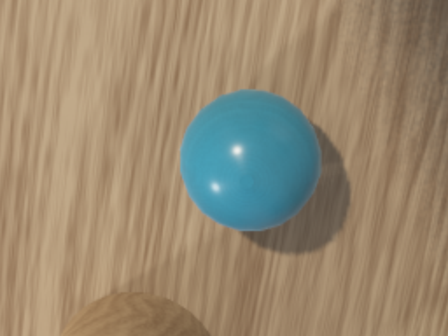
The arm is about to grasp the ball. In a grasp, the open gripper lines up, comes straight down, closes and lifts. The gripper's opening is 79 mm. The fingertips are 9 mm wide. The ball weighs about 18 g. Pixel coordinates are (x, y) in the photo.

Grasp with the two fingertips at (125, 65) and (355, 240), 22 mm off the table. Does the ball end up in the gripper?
Yes.
